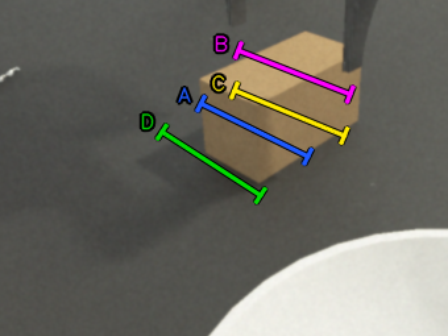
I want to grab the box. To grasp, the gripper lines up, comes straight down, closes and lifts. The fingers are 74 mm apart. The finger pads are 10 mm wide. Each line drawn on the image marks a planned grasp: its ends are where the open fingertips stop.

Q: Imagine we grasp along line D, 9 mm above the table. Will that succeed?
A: No.
